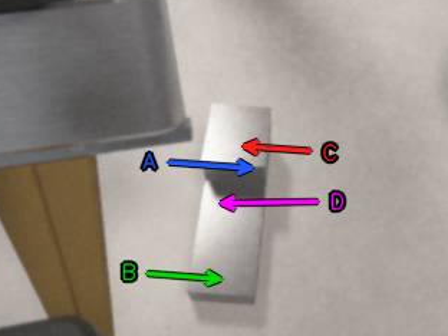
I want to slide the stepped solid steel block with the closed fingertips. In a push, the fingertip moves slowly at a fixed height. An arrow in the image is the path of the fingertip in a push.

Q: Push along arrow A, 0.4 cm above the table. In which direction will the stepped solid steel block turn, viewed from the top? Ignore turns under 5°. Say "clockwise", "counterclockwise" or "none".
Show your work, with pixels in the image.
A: The push goes from [169, 162] to [250, 168].
In the image, it goes mostly right.
The center of mass is at [235, 187]. Projected to the push's height, it's at [236, 195].
The push's line passes above the center of mass.
Pushing right, above the center of mass, turns it clockwise.
Answer: clockwise
